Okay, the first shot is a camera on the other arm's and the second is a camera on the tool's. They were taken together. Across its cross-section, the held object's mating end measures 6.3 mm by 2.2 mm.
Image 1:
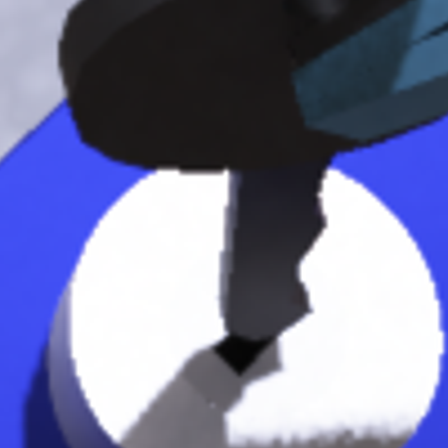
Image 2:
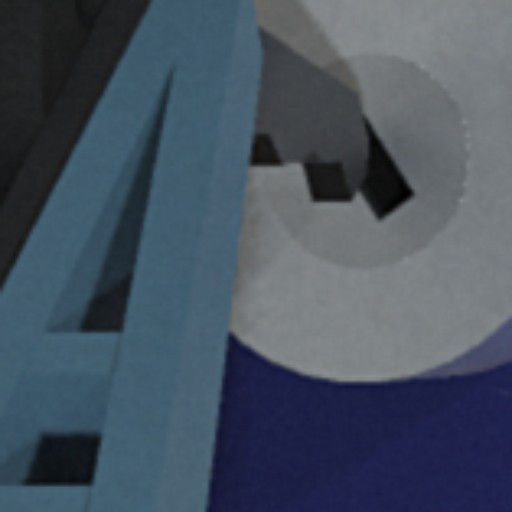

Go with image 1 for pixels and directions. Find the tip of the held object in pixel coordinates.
(264, 322)
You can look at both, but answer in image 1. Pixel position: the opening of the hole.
(258, 329)
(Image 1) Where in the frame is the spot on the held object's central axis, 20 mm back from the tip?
(280, 201)
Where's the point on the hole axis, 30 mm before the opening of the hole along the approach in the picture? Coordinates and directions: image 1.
(351, 205)
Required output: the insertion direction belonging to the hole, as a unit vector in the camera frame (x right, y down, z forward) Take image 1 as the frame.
[-0.32, 0.19, 0.93]
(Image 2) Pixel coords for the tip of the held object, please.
(348, 157)
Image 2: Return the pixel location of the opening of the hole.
(367, 160)
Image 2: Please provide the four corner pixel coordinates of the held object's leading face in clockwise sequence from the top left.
(330, 140), (368, 140), (366, 174), (328, 174)
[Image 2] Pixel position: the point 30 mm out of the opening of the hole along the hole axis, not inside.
(120, 136)
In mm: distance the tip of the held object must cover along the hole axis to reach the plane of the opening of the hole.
2 mm
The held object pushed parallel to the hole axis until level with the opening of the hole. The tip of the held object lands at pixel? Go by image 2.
(364, 159)
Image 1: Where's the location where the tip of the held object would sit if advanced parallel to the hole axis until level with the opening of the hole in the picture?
(258, 331)
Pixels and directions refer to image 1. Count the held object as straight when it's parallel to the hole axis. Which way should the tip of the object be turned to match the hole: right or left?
Left
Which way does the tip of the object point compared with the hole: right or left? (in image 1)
Right
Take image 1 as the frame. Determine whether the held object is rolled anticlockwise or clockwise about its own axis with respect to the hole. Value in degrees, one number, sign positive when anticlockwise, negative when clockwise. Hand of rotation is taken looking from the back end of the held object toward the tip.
-35
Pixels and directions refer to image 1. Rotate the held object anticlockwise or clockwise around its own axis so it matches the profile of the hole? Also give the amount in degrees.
35° anticlockwise
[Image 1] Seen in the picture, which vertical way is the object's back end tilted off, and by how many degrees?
Up, 7°
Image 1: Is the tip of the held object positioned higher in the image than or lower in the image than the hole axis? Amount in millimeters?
0 mm
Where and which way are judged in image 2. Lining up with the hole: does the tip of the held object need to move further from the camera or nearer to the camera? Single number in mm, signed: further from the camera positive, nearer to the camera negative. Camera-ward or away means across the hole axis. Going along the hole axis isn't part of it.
0
